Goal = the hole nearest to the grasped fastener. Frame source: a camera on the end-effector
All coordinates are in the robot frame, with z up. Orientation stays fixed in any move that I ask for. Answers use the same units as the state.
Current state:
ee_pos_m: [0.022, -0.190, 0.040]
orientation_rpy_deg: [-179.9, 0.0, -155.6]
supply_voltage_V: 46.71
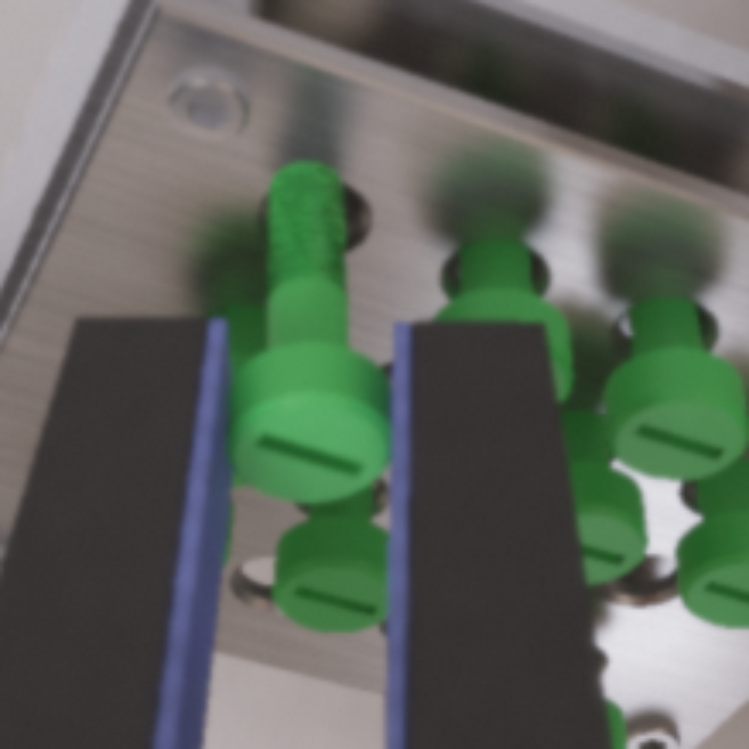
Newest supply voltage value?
46.71 V

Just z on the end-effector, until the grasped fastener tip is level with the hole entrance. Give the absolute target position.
[0.022, -0.190, 0.040]
